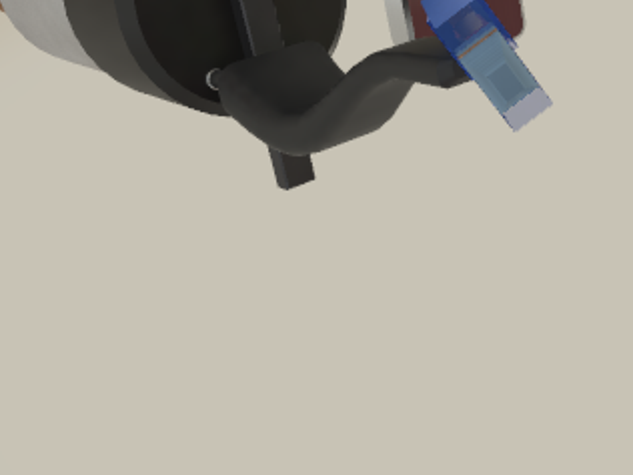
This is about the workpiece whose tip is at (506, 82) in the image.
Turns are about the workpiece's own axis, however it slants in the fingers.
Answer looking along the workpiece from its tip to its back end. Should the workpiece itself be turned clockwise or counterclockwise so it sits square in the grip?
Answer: clockwise

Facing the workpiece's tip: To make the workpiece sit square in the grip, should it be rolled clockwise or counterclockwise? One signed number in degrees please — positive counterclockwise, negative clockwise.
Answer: -27

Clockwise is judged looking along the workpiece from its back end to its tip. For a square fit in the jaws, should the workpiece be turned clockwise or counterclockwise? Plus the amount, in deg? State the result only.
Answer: 27° counterclockwise

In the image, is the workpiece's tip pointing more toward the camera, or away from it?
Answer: toward
